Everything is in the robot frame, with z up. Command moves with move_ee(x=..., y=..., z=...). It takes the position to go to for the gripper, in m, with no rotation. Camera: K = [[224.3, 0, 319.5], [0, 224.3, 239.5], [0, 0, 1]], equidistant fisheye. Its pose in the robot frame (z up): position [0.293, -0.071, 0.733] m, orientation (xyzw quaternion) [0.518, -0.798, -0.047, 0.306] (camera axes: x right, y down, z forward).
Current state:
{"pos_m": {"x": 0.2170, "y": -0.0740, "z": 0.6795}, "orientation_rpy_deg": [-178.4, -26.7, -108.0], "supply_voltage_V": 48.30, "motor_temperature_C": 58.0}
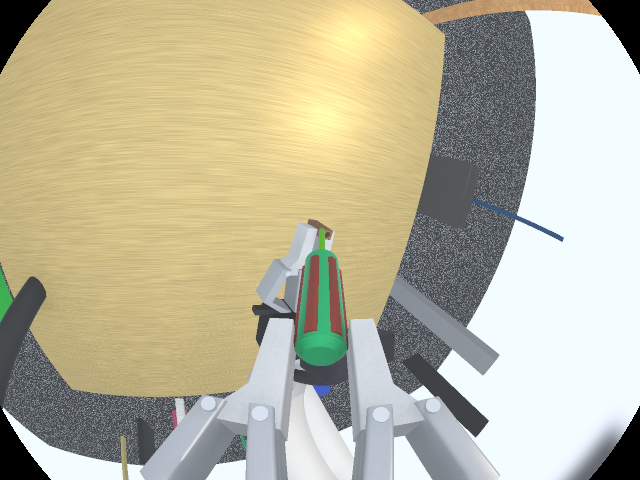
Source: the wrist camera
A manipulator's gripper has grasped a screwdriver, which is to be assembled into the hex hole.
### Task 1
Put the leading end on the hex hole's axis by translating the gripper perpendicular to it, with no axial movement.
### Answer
move_ee(x=0.2081, y=-0.0788, z=0.6787)
